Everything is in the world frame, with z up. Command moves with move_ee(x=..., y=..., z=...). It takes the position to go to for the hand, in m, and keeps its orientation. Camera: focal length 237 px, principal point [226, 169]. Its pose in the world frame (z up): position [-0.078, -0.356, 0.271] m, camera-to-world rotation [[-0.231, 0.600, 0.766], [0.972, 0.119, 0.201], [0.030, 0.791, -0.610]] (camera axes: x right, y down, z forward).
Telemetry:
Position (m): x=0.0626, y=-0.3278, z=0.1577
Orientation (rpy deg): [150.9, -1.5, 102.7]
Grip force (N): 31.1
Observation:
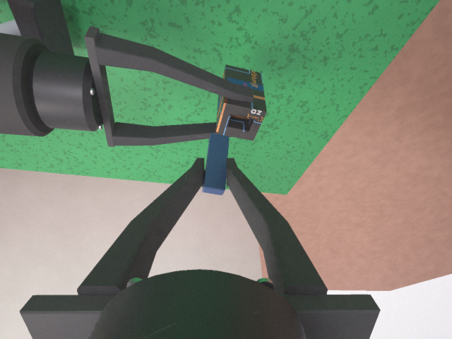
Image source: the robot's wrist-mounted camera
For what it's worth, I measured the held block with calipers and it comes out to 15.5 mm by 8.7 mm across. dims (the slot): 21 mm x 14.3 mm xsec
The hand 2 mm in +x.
move_ee(x=0.0646, y=-0.3278, z=0.1577)

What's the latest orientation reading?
[150.9, -1.5, 102.7]

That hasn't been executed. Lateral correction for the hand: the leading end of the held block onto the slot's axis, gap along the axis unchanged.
move_ee(x=0.0606, y=-0.3094, z=0.1587)
